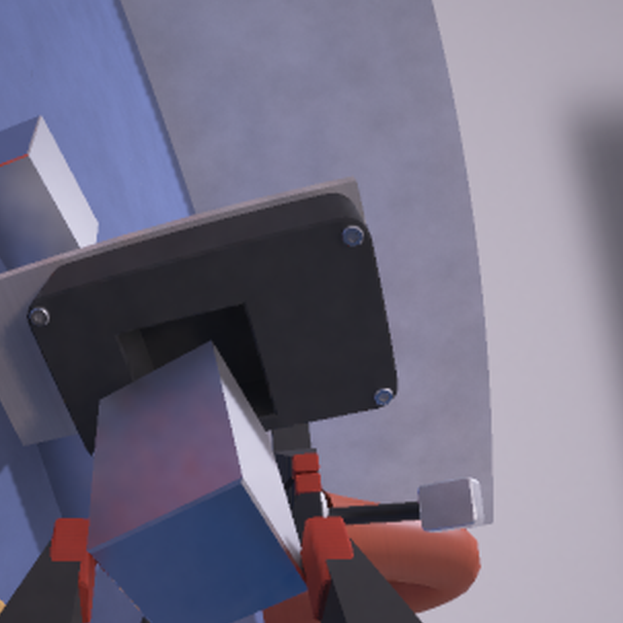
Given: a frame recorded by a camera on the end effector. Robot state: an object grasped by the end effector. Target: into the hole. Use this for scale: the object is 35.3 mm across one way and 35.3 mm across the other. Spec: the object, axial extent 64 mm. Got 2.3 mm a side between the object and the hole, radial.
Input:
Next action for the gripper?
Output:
Swing the object's back end 8° left and 4° away from the camera, pivoting on its tip. Turn it 12° clockwise, as seen from its back end. Shift the object 2 mm right. Then slide it straight in.
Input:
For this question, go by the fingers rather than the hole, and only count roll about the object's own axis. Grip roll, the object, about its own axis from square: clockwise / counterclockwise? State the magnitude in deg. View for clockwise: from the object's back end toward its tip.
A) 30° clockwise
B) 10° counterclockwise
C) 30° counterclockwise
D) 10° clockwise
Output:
C
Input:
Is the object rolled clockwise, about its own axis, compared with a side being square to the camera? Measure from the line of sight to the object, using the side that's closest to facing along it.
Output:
No
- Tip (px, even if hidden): [185, 417]
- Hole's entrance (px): [198, 376]
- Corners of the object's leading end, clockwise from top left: [103, 399], [210, 342], [264, 434], [164, 483]
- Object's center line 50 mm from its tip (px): [199, 530]
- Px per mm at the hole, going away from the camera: 2.8
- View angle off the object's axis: 31°
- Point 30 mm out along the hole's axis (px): [191, 429]
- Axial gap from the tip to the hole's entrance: 24 mm
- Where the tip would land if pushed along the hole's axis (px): [192, 375]
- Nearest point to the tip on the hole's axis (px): [192, 417]
